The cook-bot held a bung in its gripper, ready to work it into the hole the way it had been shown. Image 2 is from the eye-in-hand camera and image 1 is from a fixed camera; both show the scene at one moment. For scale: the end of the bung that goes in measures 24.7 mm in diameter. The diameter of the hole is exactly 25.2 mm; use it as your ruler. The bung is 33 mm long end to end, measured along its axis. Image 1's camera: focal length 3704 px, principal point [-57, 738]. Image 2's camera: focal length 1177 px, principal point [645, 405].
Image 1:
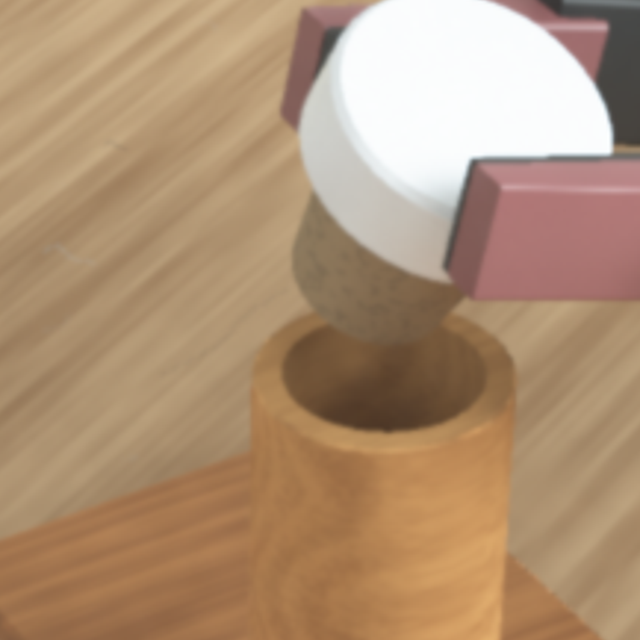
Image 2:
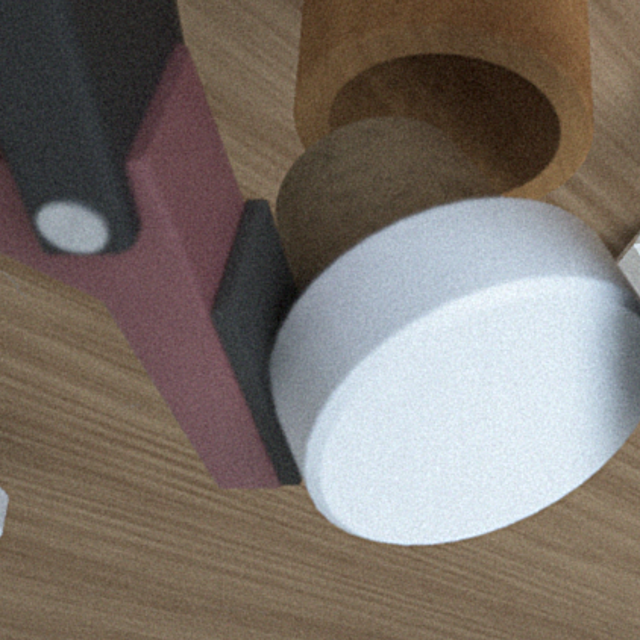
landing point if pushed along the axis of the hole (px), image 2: [377, 127]
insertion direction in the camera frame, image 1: [0.04, 0.76, 0.65]
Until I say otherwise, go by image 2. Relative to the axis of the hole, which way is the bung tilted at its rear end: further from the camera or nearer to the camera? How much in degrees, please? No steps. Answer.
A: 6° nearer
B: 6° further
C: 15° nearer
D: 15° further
C
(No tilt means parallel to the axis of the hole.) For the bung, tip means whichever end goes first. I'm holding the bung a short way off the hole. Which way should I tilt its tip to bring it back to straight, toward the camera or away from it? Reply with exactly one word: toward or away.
toward
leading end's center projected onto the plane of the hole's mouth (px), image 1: [368, 339]
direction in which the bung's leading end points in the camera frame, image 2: [-0.46, -0.72, 0.53]
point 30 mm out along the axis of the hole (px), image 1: [392, 162]
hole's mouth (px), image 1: [384, 372]
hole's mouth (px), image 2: [446, 133]
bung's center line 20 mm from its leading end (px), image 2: [444, 328]
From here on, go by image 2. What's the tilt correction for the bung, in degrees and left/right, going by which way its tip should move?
22° right
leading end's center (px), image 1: [370, 275]
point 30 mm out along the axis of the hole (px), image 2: [442, 376]
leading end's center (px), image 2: [373, 199]
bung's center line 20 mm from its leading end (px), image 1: [431, 175]
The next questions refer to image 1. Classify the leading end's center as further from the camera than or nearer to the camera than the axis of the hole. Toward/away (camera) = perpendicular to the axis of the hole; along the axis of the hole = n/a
further
